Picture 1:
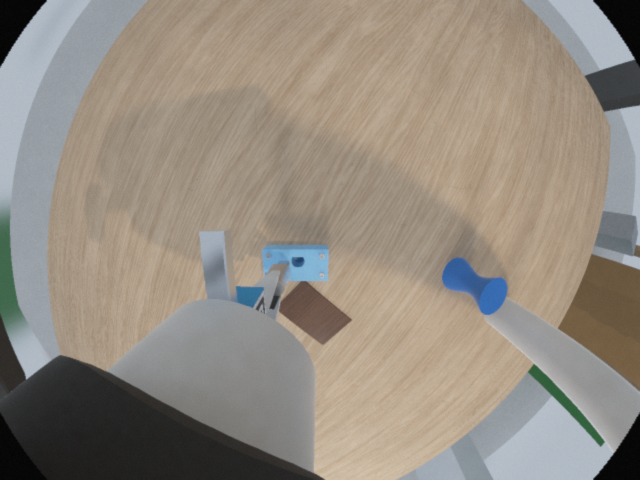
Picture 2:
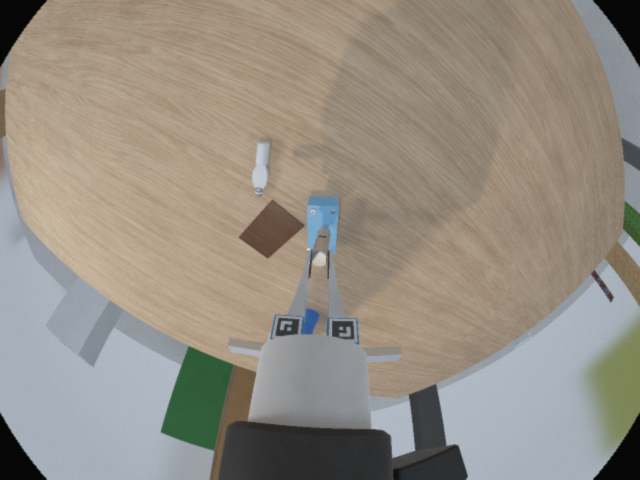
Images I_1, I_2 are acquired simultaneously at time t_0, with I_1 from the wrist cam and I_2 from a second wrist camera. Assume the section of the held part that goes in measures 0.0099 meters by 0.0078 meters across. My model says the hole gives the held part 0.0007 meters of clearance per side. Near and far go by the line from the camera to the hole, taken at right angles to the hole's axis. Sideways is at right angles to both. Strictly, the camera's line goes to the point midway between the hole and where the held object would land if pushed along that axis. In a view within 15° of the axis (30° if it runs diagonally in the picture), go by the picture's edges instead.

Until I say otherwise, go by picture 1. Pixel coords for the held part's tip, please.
(284, 263)

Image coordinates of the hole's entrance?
(297, 261)

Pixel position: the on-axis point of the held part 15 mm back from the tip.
(280, 270)

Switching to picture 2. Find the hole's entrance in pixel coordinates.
(326, 234)

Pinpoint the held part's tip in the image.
(326, 228)

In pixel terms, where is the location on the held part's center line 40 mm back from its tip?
(319, 254)

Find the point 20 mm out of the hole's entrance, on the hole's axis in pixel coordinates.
(325, 246)

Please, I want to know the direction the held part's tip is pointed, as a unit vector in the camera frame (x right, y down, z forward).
[0.14, -0.56, 0.82]

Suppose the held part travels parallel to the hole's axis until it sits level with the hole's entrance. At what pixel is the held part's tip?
(326, 224)

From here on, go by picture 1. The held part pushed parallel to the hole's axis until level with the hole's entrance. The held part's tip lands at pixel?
(285, 261)

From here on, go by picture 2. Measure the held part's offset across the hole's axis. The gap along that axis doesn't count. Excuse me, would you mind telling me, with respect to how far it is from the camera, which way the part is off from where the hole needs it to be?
Too near the camera

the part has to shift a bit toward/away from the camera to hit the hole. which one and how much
away, 10.9 mm

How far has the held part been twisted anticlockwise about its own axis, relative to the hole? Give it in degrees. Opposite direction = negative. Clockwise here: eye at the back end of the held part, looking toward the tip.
0

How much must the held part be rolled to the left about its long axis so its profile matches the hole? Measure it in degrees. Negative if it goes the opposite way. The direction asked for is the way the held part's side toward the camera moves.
0

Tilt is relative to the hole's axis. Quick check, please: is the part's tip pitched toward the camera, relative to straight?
No

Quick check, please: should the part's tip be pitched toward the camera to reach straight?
Yes

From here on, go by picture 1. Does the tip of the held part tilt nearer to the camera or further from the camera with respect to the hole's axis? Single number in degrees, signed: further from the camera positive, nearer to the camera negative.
-6

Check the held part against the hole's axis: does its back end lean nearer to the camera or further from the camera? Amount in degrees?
Further, 6°
